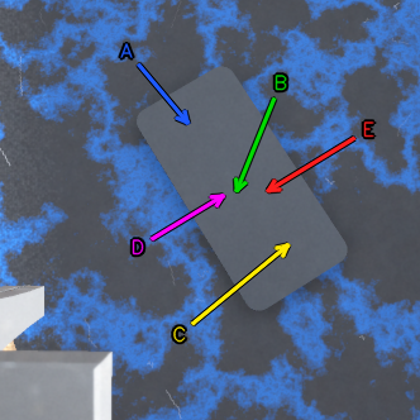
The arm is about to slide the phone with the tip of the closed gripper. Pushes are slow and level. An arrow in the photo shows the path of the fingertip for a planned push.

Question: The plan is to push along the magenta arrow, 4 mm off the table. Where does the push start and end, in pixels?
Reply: From (152, 238) to (222, 196)

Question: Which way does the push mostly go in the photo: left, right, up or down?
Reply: right

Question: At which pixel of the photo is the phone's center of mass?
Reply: (239, 185)

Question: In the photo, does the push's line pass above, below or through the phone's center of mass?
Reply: Through it

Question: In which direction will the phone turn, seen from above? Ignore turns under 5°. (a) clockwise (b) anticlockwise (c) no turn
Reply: c
